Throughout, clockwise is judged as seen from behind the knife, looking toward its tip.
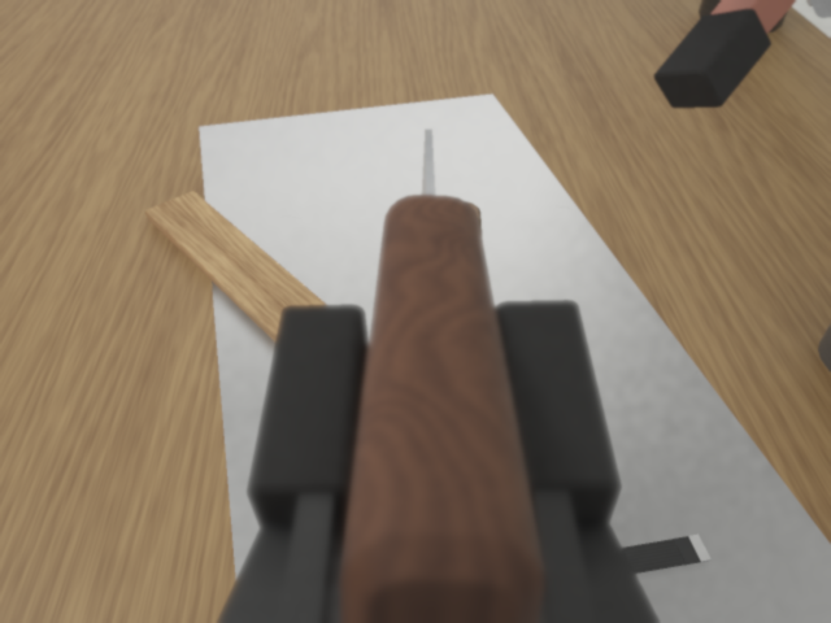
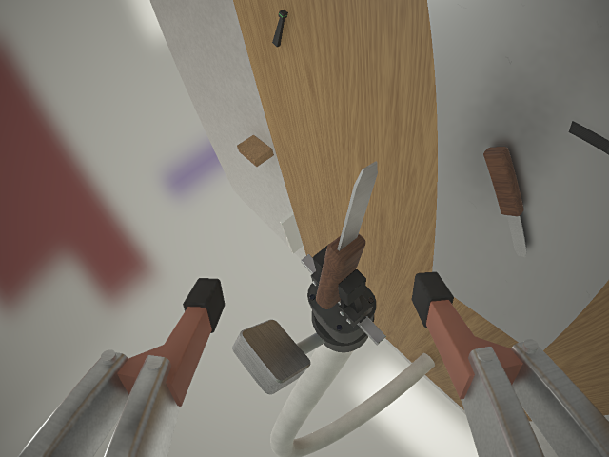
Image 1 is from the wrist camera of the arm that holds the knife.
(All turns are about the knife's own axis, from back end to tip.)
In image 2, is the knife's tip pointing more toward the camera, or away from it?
Toward

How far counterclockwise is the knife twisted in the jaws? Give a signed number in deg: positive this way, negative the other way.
-4
